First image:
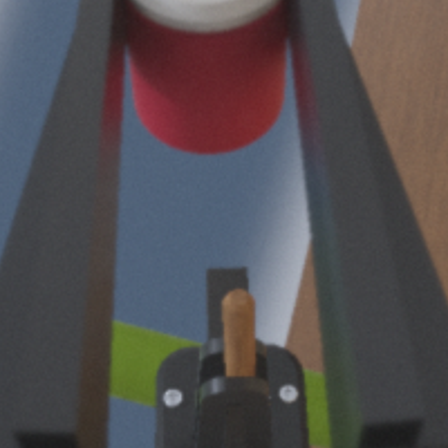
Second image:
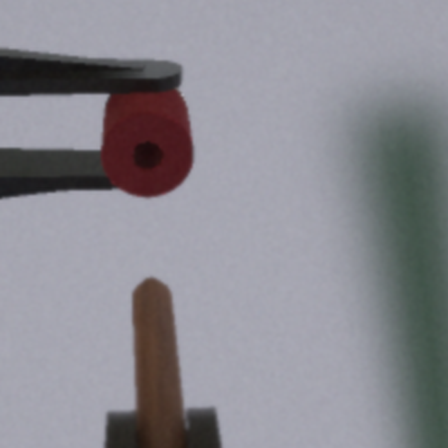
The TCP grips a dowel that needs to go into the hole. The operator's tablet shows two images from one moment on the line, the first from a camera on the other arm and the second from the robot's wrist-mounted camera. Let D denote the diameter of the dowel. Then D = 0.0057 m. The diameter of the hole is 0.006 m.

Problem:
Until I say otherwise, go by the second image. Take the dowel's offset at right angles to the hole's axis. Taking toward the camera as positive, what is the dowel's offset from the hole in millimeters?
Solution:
4 mm

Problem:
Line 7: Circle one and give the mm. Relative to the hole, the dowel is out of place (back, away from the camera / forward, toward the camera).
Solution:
Forward, toward the camera, 4 mm

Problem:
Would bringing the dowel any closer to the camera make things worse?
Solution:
Yes
